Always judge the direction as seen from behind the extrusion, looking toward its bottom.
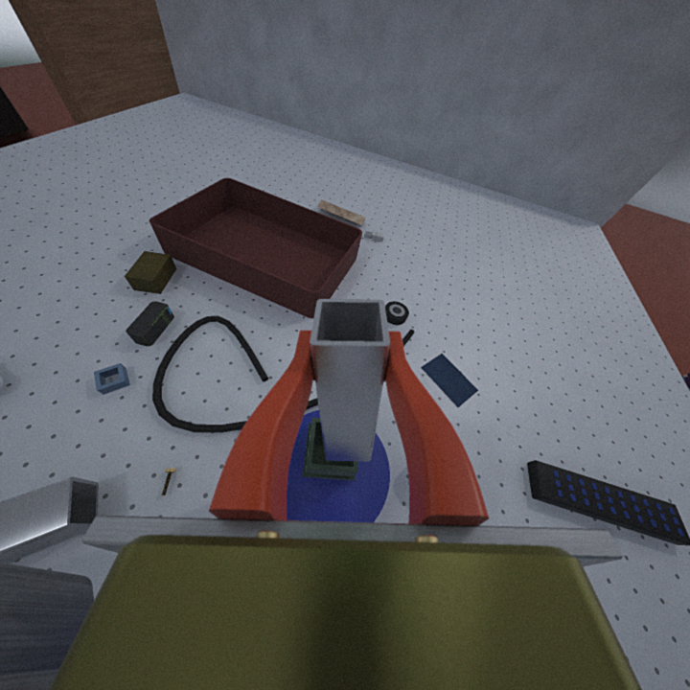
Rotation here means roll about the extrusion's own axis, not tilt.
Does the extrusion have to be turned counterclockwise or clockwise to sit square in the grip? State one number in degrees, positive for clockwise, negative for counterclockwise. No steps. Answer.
0
